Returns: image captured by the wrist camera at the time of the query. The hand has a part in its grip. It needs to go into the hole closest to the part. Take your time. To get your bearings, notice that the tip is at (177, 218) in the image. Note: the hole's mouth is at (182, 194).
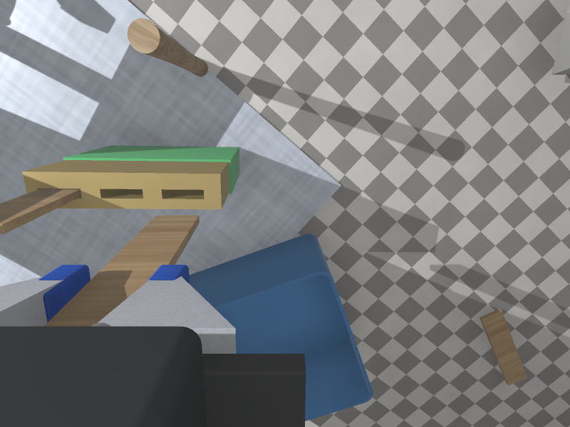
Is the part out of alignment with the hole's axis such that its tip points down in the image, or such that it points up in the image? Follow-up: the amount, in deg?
0 degrees
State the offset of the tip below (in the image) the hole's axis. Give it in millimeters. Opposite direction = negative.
8.5
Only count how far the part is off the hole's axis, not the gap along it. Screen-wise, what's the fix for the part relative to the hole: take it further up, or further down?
Take it further up on the screen.
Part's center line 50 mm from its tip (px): (145, 260)
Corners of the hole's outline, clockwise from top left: (161, 189), (203, 189), (204, 199), (162, 198)
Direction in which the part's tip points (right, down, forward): [-0.03, -0.30, 0.95]
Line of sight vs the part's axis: 23 degrees
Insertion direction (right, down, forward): [-0.03, -0.30, 0.95]
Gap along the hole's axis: 17.9 mm
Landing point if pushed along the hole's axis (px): (185, 209)
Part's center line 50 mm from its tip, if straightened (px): (145, 260)
